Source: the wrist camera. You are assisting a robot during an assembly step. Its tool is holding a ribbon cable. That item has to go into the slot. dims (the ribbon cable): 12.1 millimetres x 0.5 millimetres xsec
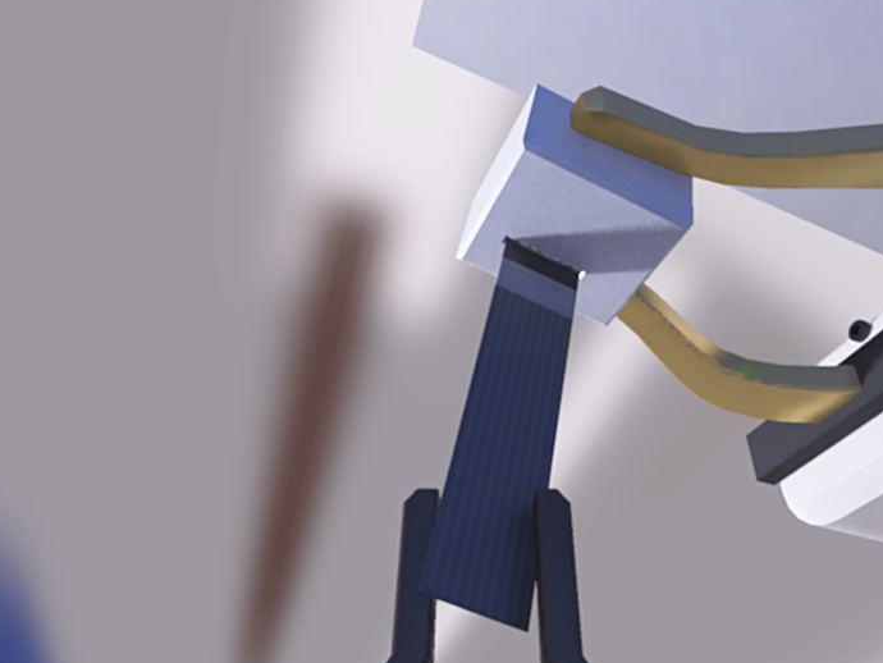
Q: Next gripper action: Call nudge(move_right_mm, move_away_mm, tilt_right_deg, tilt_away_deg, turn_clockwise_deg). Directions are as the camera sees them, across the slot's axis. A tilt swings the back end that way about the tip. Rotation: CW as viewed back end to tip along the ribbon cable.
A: nudge(0.0, 0.1, 0, 0, 0)

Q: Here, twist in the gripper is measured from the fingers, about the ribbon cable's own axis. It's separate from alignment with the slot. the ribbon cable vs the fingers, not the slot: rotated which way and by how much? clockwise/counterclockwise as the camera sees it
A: clockwise, 24°

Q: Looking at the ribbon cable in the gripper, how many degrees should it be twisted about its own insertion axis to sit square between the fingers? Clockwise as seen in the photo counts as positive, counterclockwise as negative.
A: -24°

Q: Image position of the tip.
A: (543, 257)

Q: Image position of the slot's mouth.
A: (543, 257)

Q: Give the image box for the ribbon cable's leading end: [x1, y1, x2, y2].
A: [505, 239, 579, 275]

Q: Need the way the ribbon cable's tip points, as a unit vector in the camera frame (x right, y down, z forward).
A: [0.17, -0.71, 0.68]

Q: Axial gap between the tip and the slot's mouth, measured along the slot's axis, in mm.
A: 0.2 mm

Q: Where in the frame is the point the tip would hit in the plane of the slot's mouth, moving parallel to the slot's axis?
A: (543, 256)
